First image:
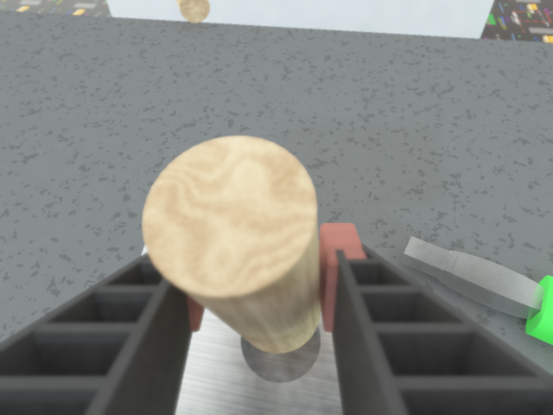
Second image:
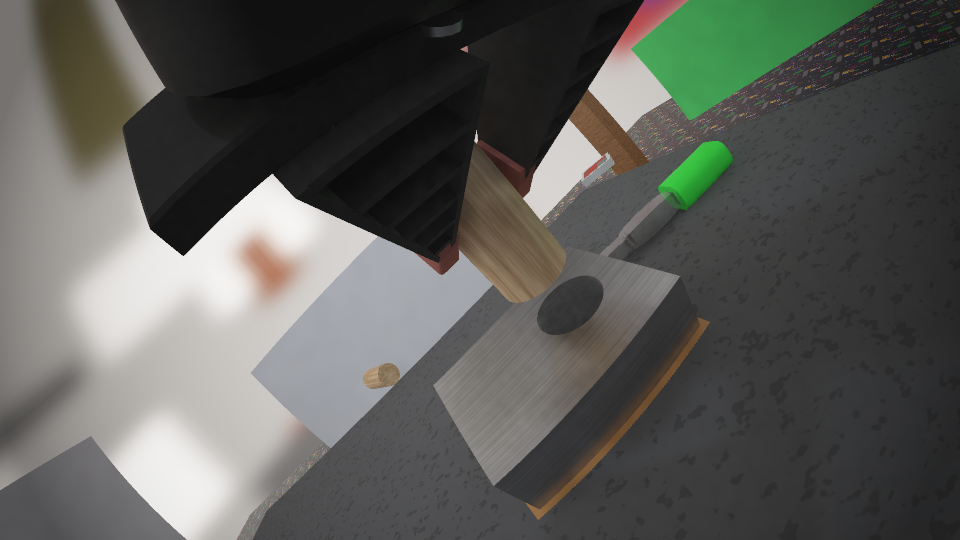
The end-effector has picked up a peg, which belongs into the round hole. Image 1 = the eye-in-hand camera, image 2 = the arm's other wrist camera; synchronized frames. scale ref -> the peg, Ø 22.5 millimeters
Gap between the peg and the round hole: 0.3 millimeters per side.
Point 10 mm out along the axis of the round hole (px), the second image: [552, 281]
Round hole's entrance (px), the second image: [569, 303]
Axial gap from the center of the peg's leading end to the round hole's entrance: 12.6 mm
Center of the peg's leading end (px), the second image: [534, 273]
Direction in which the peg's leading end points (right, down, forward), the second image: [0.64, 0.66, 0.39]

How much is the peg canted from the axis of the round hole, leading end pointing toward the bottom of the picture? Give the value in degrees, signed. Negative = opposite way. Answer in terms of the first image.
1
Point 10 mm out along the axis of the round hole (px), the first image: [277, 334]

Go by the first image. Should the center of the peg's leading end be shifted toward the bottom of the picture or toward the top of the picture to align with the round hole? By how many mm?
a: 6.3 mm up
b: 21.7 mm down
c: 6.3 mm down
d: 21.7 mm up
c
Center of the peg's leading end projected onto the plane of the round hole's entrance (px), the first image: [281, 316]
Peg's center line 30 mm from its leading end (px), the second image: [468, 199]
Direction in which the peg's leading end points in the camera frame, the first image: [0.11, 0.43, 0.89]

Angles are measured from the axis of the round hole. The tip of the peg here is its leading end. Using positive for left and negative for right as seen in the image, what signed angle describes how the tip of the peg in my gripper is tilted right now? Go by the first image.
-2°
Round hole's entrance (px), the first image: [280, 339]
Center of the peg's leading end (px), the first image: [278, 308]
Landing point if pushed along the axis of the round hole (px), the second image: [556, 300]
